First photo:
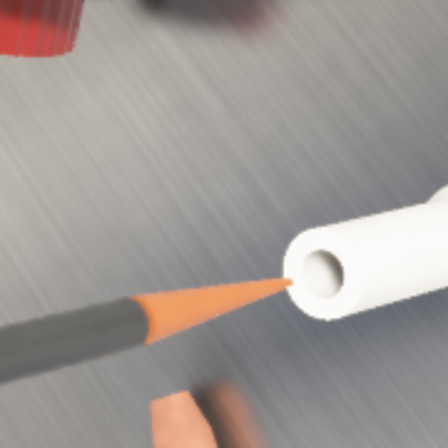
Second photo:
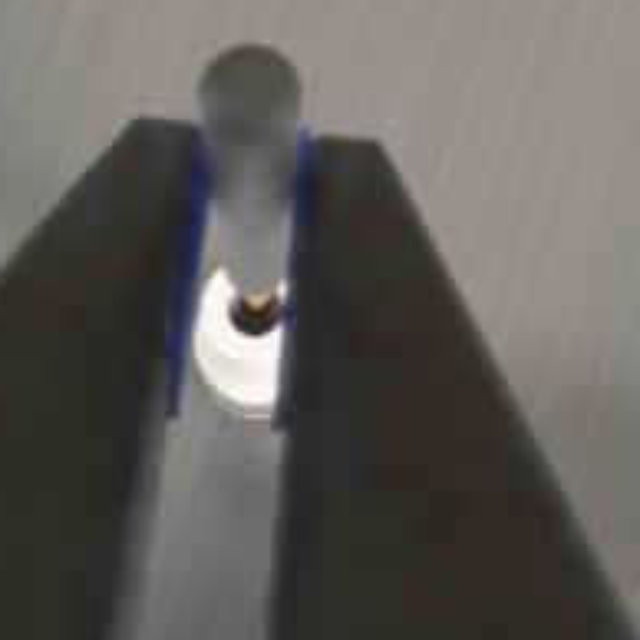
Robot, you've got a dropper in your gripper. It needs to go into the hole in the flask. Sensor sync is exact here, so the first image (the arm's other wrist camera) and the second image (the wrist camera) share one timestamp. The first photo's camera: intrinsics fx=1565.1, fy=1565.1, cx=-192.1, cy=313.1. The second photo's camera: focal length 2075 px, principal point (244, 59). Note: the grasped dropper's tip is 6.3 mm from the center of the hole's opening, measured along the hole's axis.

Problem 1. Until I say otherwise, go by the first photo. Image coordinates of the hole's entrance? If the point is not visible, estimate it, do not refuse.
(322, 273)
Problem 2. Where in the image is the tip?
(289, 281)
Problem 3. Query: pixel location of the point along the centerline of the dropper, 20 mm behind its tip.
(169, 312)
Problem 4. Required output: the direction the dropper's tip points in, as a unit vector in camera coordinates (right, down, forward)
[0.79, -0.17, 0.59]
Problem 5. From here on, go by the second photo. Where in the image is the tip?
(256, 302)
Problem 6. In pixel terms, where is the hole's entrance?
(254, 309)
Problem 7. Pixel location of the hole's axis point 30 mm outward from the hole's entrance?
(253, 267)
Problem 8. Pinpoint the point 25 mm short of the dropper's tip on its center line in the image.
(255, 266)
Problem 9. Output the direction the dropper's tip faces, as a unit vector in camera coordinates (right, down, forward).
[0.01, 0.23, 0.97]
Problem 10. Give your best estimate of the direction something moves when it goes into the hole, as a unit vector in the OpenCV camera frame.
[0.01, 0.23, 0.97]
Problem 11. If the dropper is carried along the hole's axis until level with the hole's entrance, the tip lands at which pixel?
(256, 309)
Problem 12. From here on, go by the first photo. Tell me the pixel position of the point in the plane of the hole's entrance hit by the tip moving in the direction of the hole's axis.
(323, 273)
